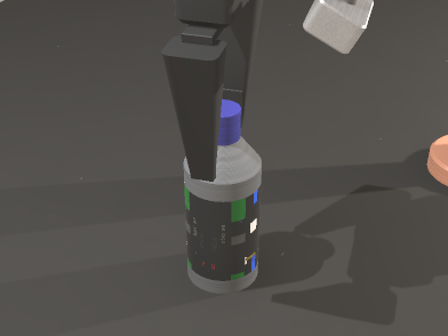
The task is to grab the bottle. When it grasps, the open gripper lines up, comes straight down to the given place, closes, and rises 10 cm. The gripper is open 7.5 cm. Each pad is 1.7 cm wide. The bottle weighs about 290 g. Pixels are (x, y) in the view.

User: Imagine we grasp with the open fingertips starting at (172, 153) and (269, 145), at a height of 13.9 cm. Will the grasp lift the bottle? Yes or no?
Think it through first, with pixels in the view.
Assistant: Way in: clear.
The fingers overlap it by 2.5 cm from their tips.
They only catch its edge, so the first finger pushes it aside.
Answer: No
